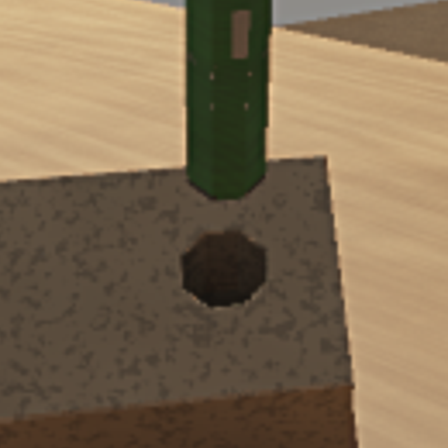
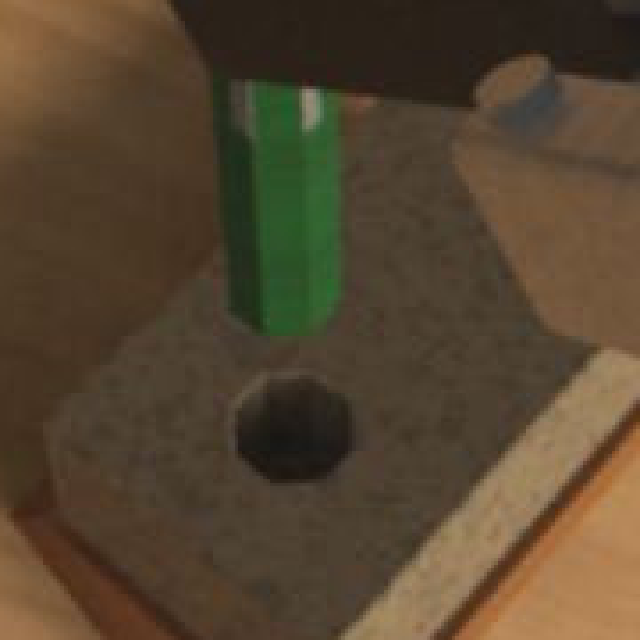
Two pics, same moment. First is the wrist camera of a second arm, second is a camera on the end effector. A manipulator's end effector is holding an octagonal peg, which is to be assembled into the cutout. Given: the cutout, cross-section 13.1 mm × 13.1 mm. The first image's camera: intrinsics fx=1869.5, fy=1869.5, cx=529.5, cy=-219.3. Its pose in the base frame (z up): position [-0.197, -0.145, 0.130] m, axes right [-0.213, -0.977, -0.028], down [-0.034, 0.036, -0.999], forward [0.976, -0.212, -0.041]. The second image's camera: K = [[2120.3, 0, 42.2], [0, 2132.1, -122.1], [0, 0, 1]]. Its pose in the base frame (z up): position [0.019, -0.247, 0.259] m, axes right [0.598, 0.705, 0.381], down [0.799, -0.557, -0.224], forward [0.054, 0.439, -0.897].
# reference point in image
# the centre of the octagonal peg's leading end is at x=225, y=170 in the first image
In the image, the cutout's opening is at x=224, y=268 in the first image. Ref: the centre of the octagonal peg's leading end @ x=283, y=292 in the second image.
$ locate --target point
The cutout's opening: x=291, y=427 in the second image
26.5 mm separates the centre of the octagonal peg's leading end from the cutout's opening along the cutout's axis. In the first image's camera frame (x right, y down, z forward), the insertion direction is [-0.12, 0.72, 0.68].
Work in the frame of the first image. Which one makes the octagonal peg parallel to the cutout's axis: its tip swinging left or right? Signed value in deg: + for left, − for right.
0
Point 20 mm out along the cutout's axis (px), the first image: x=225, y=195
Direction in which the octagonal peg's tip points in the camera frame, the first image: [-0.12, 0.73, 0.68]
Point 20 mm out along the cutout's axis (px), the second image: x=286, y=328
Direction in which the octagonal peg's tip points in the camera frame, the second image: [0.11, 0.70, 0.71]
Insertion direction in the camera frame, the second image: [0.11, 0.70, 0.71]
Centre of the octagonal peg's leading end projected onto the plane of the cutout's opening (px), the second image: x=291, y=426
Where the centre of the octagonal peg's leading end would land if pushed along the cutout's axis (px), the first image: x=224, y=268
